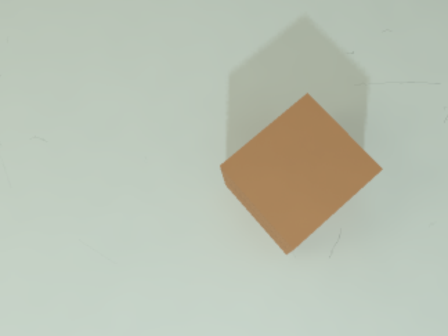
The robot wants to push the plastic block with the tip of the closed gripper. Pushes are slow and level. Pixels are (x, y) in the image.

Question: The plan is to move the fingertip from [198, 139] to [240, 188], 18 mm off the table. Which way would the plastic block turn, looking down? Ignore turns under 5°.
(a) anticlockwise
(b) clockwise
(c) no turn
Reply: a
